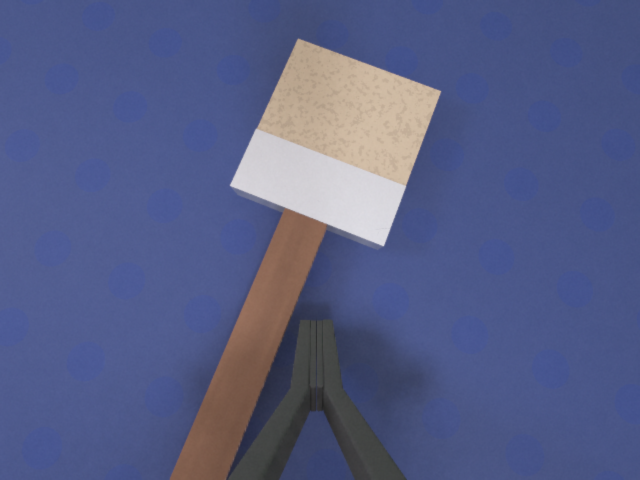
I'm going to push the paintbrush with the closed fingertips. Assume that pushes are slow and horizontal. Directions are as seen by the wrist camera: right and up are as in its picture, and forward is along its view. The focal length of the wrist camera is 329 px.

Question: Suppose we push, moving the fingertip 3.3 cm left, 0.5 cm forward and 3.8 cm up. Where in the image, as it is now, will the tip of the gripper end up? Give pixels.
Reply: [236, 234]

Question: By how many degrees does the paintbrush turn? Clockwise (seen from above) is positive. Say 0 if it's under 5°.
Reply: 29

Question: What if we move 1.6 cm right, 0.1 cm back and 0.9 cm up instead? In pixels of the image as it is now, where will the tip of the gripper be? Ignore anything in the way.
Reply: [357, 309]
